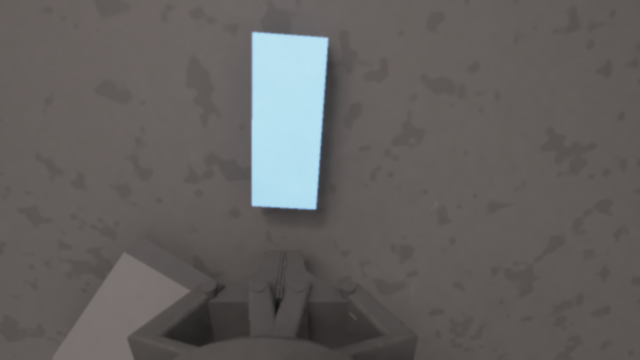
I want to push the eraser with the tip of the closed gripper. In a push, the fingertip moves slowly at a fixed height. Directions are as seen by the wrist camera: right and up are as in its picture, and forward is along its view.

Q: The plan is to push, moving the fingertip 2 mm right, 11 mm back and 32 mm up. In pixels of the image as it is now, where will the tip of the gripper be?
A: (286, 187)

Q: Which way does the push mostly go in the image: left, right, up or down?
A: up

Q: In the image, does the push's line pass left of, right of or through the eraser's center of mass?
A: Through it

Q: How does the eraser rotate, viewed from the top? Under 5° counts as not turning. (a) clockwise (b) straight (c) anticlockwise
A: b

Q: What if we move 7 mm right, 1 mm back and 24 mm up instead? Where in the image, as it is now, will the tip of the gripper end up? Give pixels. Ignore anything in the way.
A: (304, 208)
